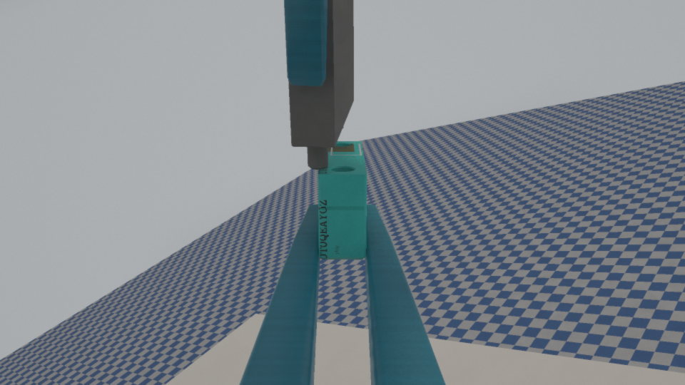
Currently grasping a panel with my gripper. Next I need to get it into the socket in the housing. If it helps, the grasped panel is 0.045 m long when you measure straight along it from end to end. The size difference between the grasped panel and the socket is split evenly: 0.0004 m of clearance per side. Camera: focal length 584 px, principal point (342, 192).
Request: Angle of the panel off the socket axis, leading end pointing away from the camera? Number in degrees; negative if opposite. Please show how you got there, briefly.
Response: If it were straight, the panel would be seen about 80° from end-on
It's seen about 72° from end-on
Its back end leans 80 - 72 = 8° closer to the camera, so its leading end points farther from the camera
Answer: +8

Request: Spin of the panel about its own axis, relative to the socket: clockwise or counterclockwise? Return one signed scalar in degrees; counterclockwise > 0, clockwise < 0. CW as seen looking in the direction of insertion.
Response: -6

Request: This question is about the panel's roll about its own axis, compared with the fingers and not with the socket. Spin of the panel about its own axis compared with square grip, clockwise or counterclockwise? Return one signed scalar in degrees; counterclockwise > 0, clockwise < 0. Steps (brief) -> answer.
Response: Across its leading end, its midline runs from (318, 146) to (336, 146)
Square in the fingers, that would run from (318, 146) to (336, 146)
So it's rolled about 0°
Answer: 0

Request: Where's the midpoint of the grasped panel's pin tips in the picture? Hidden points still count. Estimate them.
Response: (327, 146)

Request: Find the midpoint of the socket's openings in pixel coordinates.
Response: (342, 155)

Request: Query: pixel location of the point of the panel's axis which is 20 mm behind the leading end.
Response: (326, 79)

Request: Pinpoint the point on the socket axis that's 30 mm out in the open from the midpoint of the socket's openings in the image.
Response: (342, 52)

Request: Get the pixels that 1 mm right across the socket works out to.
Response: 3.3

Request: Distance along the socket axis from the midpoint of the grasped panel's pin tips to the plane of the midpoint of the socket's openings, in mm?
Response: 2.7 mm

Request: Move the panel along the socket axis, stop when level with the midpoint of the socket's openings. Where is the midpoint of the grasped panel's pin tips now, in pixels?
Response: (327, 155)

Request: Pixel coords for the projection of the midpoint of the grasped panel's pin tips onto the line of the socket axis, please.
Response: (342, 146)
